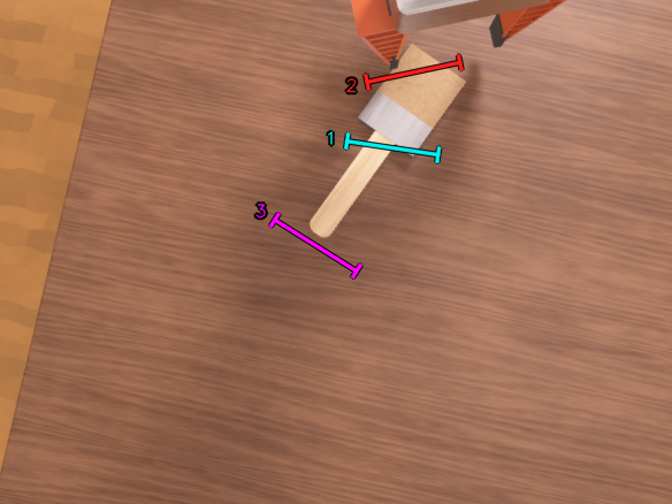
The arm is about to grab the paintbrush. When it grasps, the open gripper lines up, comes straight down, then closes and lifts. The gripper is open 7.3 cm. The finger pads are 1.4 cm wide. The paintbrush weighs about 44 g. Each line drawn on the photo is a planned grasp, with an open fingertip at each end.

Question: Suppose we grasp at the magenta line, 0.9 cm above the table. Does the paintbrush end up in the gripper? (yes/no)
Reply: no
